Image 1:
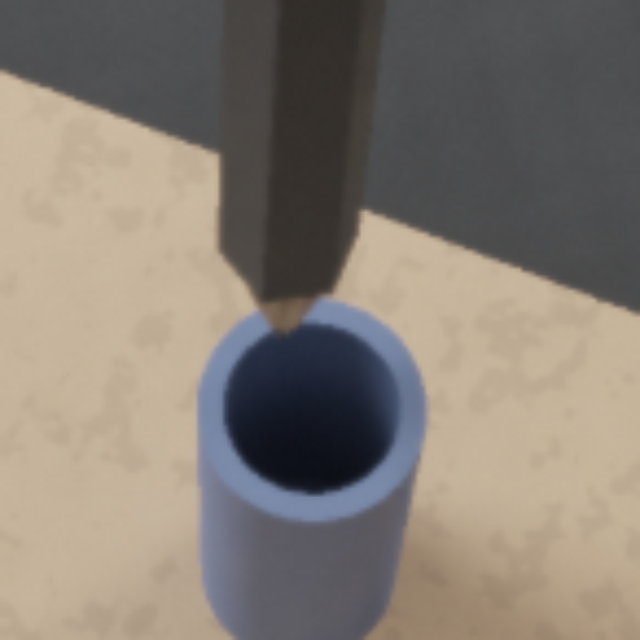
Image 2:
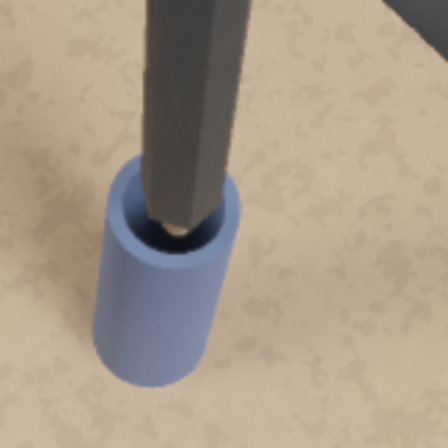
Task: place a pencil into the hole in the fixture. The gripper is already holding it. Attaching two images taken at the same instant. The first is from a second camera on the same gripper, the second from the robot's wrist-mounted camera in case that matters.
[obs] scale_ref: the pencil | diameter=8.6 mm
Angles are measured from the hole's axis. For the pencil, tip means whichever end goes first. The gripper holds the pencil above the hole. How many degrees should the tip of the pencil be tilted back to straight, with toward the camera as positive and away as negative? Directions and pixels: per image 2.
+5°
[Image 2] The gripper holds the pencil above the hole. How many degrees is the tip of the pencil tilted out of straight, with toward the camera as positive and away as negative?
-5°
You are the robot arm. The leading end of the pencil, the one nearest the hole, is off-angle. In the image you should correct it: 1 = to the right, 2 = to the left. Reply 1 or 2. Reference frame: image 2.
2
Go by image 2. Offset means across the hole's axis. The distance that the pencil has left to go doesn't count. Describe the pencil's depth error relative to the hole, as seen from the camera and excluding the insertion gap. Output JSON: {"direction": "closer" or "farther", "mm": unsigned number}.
{"direction": "closer", "mm": 4.4}
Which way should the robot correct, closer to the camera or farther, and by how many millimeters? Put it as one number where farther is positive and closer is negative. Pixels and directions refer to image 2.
+4.4 mm
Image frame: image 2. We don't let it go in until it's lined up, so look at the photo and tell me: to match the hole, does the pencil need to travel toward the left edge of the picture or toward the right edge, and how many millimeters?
Toward the left edge, 0.9 mm
